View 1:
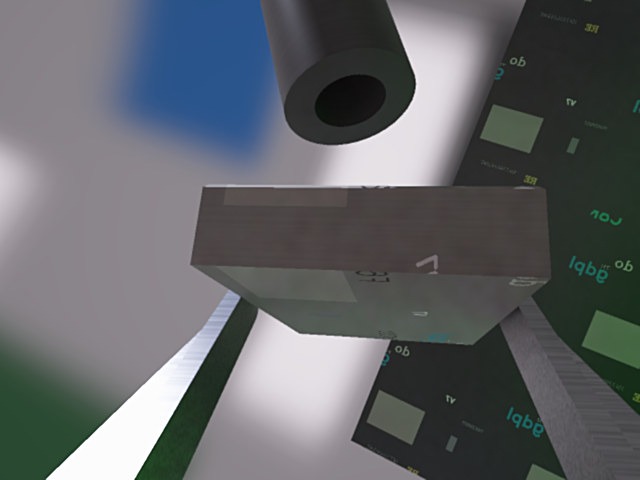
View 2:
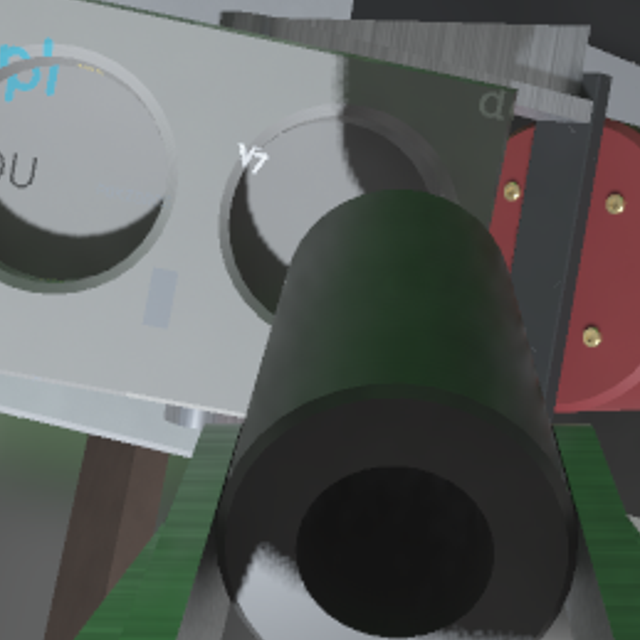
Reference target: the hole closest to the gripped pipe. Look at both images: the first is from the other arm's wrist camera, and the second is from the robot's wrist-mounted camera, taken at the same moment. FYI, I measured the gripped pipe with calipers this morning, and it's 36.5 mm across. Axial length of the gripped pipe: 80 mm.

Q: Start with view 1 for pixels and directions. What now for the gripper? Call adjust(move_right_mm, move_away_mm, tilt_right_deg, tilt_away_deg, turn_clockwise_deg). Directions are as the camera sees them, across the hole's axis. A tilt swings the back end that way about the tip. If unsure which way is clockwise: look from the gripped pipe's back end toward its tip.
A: adjust(11.2, 6.0, 16, -9, 0)
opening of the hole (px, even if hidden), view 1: (385, 228)
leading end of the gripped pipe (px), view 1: (350, 102)
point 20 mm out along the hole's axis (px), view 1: (388, 159)
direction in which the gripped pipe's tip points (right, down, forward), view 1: [0.20, 0.87, -0.44]
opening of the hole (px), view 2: (340, 226)
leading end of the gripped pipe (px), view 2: (397, 299)
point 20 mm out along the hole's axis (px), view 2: (355, 226)
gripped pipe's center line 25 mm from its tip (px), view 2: (396, 355)
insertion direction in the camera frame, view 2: [-0.09, -0.08, 0.99]
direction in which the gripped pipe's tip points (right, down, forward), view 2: [0.09, -0.35, 0.93]
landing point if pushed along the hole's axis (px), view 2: (365, 289)
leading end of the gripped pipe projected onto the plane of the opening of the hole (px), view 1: (342, 218)
